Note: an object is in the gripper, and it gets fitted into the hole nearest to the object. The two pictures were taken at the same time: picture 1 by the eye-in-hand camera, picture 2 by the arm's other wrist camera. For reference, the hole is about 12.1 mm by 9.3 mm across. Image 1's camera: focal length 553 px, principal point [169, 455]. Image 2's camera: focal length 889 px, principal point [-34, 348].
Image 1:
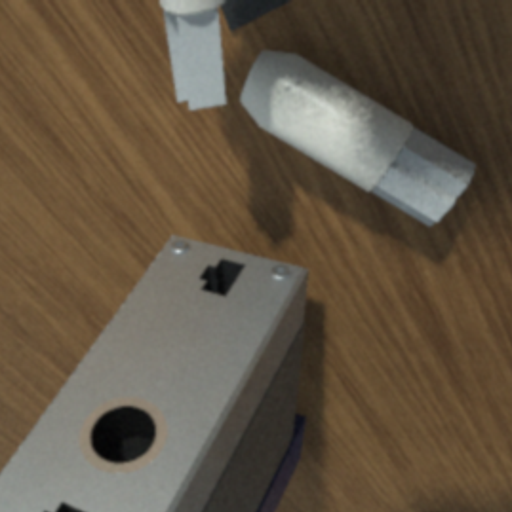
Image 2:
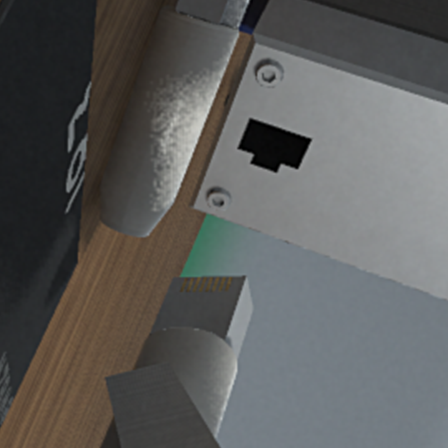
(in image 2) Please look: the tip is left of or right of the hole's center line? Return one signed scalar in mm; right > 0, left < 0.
-0.1

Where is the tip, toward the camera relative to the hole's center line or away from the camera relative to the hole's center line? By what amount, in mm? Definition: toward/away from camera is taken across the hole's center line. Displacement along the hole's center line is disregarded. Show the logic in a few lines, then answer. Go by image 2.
Image 2: tip at [213, 291], hole at [274, 143]
Image 1: tip at [206, 90], hole at [223, 277]
Let g be the gap along the axis, d the offset away from image 2's camera, and s the offset to the right in image 2
s ≈ -0.1 mm
In image 2 it looks 24.1 mm out along the axis: 0.51 g + 0.86 d = 24.1
In image 1 it looks 33.6 mm out along the axis: 0.73 g + 0.31 d - 0.61 s = 33.6
Solving: g = 45.5 mm, d = 1.0 mm
So: Away, 1.0 mm

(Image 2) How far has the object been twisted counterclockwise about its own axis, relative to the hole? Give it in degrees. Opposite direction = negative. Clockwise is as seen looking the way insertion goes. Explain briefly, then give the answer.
Across its tip, its midline runs from [177, 292] to [250, 291]
Matched to the hole, that would run from [178, 279] to [248, 304]
So it's rolled about 28° counterclockwise
So: +28

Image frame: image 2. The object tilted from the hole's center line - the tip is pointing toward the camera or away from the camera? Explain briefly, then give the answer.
If it were straight, the object would be seen about 40° from end-on
It's seen about 42° from end-on
Its rear end leans 42 - 40 = 2° away from the camera, so its tip points toward the camera
So: Toward
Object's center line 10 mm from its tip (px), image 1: [200, 29]
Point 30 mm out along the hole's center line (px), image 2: [237, 232]
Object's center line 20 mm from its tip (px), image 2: [181, 379]
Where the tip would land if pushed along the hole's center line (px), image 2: [271, 147]
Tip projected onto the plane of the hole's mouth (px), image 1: [220, 276]
